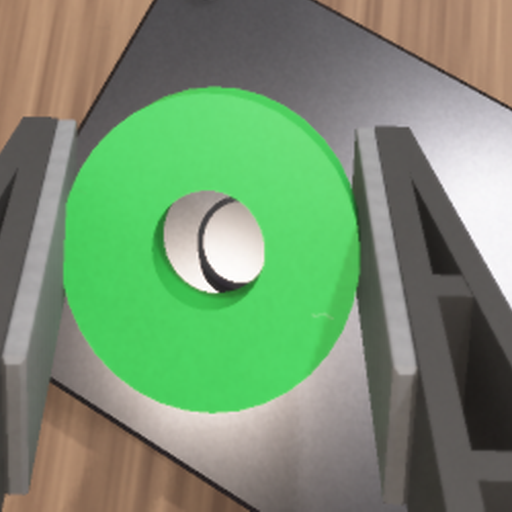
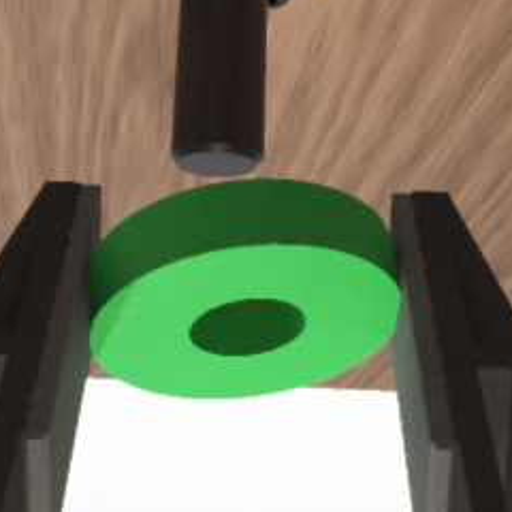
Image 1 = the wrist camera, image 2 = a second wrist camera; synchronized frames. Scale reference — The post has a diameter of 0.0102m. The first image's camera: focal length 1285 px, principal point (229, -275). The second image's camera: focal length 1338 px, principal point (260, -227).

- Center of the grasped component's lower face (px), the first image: (217, 235)
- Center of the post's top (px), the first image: (241, 241)
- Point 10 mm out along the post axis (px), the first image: (242, 235)
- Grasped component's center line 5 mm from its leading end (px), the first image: (210, 245)
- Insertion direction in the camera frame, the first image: [-0.01, 0.43, 0.90]
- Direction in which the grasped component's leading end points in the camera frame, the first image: [0.12, 0.18, 0.98]
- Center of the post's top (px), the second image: (217, 165)
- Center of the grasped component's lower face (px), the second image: (240, 261)
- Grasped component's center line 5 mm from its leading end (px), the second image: (245, 307)
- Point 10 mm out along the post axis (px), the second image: (213, 260)
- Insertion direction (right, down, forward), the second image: [0.02, -0.83, 0.56]
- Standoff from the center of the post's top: 10.0 mm
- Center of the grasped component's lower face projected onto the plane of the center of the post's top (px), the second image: (243, 165)
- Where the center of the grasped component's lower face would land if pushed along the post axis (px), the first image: (216, 241)
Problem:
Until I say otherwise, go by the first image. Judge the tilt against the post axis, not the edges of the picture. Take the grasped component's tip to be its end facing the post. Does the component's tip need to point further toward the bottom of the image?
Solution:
Yes
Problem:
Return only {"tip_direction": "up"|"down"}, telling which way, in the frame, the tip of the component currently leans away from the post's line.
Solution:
{"tip_direction": "up"}
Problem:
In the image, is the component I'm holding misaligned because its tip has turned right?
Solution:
Yes
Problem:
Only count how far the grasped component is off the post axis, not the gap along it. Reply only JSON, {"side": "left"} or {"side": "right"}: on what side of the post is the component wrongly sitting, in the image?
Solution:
{"side": "left"}
